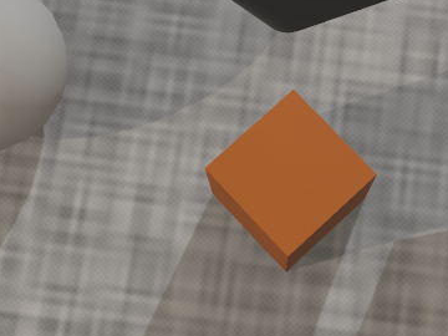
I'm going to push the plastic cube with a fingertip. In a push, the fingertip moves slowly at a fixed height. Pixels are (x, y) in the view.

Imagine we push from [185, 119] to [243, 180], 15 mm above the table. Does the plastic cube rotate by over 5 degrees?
Yes
